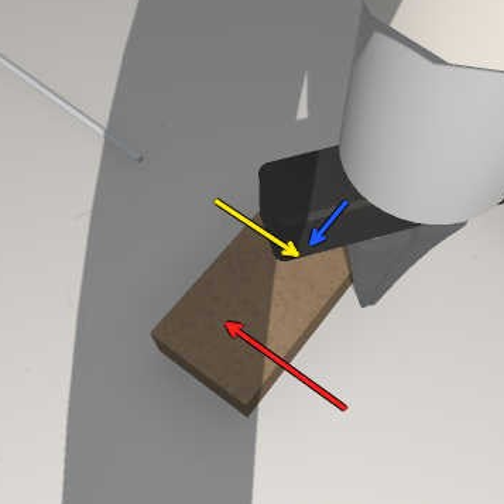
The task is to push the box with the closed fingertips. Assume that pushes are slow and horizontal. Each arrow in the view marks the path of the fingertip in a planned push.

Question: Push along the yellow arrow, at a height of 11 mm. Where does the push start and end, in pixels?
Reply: From (216, 201) to (296, 254)

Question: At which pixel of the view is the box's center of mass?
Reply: (268, 293)

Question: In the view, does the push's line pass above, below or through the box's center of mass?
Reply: Above it

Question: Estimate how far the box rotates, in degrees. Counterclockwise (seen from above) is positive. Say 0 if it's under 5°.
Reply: -25
